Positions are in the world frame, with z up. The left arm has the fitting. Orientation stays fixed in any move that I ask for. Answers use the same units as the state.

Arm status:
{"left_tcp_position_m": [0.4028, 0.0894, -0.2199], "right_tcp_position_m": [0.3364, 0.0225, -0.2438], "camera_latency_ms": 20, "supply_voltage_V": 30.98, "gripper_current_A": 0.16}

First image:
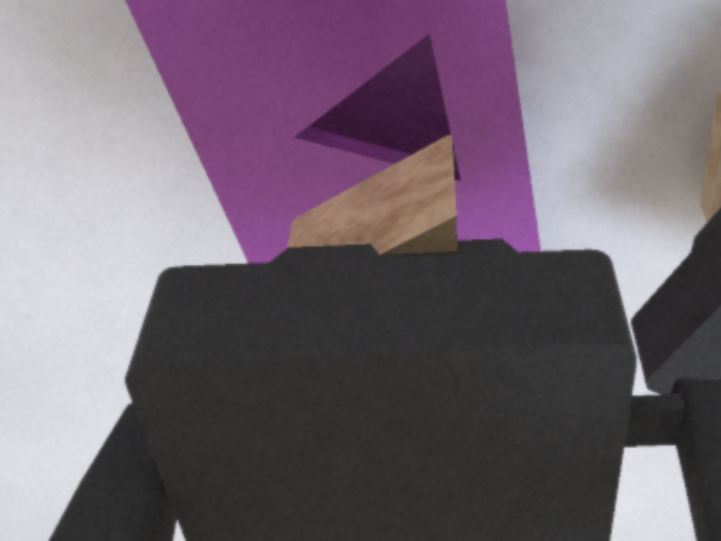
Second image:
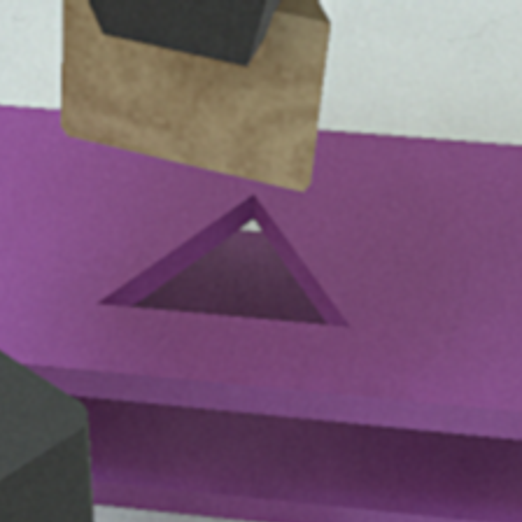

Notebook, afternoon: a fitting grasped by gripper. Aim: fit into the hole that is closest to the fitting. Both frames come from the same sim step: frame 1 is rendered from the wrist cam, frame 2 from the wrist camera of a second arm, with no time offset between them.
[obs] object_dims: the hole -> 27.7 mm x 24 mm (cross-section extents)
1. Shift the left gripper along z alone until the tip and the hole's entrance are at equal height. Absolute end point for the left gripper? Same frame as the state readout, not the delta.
[0.4028, 0.0894, -0.2377]
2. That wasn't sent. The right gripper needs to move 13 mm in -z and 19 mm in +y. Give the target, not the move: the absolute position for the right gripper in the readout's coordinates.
[0.3364, 0.0415, -0.2568]
